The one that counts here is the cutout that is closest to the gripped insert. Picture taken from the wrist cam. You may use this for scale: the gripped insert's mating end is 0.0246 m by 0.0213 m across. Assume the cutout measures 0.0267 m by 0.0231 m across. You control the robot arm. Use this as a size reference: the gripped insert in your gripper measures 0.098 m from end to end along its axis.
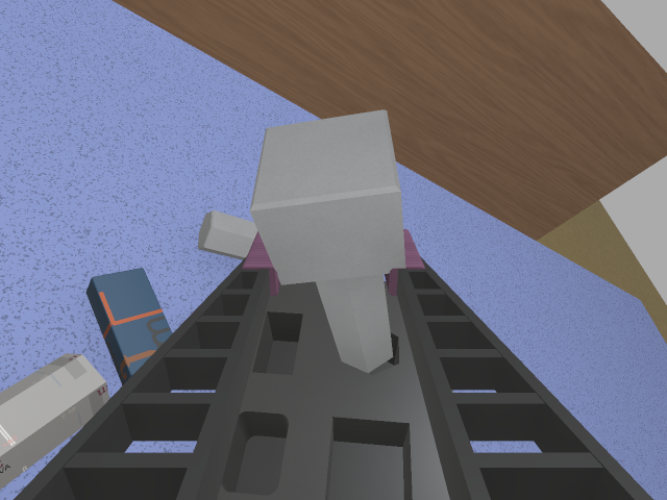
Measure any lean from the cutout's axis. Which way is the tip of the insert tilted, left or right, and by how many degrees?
Right, 8 degrees
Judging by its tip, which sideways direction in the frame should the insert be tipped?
Left
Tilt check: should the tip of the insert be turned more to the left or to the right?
left
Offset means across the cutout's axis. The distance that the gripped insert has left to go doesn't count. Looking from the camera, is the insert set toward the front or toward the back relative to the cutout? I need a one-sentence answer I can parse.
It is set toward the front.
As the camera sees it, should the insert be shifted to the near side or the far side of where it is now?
the far side
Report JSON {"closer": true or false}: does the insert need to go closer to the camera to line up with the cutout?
{"closer": false}
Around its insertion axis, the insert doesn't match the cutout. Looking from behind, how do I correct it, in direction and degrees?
Clockwise by 5°
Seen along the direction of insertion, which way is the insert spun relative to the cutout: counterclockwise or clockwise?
It's spun counterclockwise.
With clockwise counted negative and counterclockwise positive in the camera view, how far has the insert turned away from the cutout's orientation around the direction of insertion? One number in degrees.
+5°
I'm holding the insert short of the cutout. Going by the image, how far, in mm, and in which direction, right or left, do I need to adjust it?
2.8 mm, right
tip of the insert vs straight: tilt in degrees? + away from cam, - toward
+4°
